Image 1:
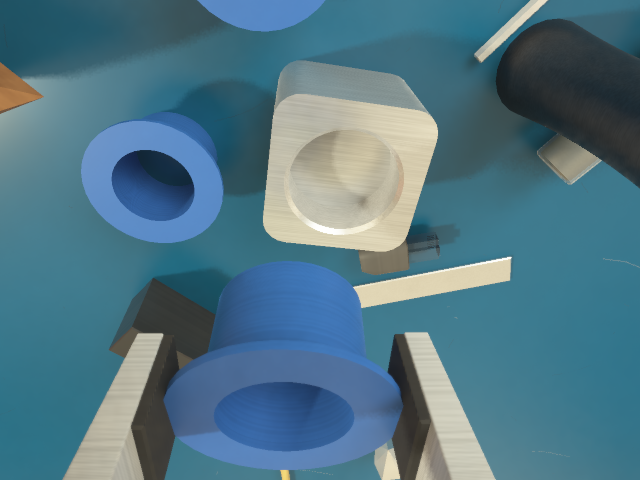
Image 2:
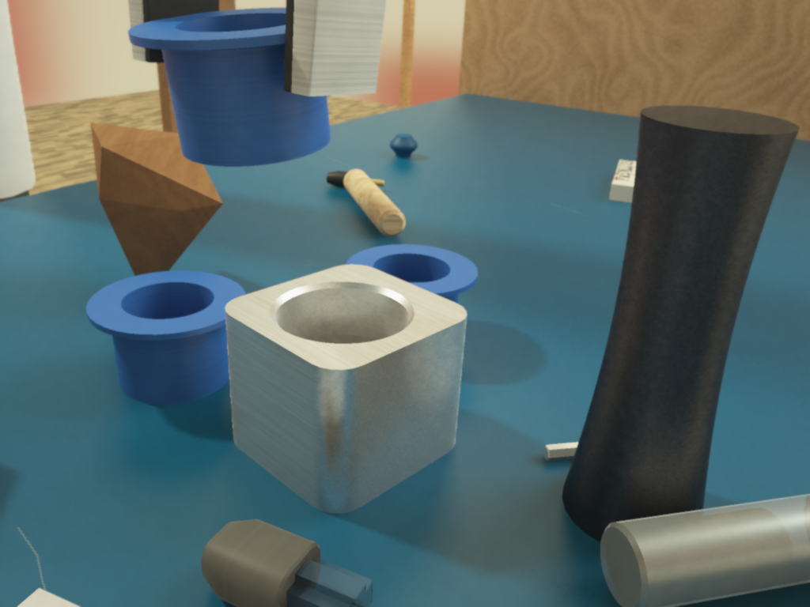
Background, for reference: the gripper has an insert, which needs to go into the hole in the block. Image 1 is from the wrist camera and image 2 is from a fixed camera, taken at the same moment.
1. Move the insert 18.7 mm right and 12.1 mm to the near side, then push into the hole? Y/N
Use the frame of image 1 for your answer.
No. Swing the insert's tail end 2 degrees right and 6 degrees to the near side, pivoting on its leading end. Then make that move, and slide it straight in.
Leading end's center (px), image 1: (290, 312)
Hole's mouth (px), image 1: (344, 184)
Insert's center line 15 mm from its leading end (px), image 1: (287, 361)
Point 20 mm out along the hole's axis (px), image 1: (350, 215)
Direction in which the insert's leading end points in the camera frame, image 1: [-0.01, -0.64, 0.77]
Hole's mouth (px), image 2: (342, 309)
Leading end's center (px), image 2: (257, 143)
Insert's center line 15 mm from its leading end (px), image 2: (248, 83)
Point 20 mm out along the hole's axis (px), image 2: (343, 243)
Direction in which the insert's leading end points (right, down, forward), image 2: [0.04, 0.87, 0.49]
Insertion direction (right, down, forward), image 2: [-0.05, 0.91, 0.42]
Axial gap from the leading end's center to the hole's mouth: 46.4 mm
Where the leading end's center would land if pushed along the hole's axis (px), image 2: (263, 307)
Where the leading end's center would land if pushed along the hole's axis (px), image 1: (292, 219)
